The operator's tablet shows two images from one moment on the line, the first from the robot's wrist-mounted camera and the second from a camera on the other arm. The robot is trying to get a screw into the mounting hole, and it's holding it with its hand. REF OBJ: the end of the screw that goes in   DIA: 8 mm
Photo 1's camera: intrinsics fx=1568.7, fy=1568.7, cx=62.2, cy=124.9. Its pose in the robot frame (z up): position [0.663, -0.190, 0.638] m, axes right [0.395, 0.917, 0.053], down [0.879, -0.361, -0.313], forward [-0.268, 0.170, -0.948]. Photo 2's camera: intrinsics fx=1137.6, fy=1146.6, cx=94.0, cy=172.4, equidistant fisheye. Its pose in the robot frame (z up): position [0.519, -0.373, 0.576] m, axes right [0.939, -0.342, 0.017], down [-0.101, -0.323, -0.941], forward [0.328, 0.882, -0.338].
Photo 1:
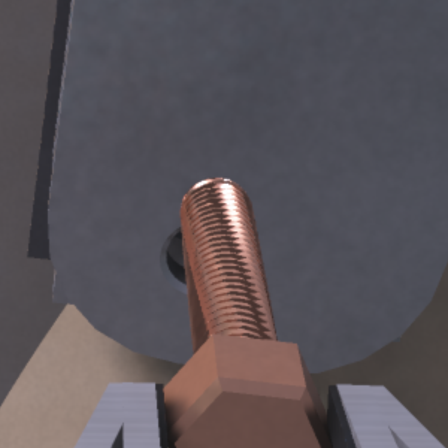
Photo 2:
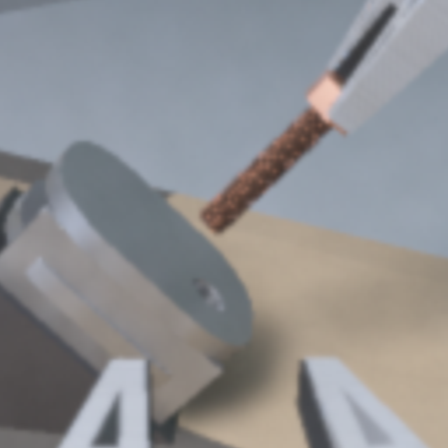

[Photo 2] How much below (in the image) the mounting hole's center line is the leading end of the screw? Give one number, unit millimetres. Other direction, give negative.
-12.5
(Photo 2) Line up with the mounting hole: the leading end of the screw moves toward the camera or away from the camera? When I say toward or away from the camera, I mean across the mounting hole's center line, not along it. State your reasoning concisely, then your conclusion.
Photo 2: leading end at (209, 223), mounting hole at (209, 294)
Photo 1: leading end at (215, 209), mounting hole at (202, 259)
Let g be the gap along the axis, d the offset away from photo 2's camera, and s the offset downward in photo 2
s ≈ -12.5 mm
In photo 2 it looks 11.2 mm out along the axis: 0.94 g + 0.35 d + 0.01 s = 11.2
In photo 1 it looks 2.1 mm across the axis (right is positive): 0.88 d - 0.48 s = 2.1
Solving: g = 13.7 mm, d = -4.4 mm
So: away
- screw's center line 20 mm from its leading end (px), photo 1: (228, 298)
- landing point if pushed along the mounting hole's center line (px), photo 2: (170, 260)
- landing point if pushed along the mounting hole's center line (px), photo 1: (208, 158)
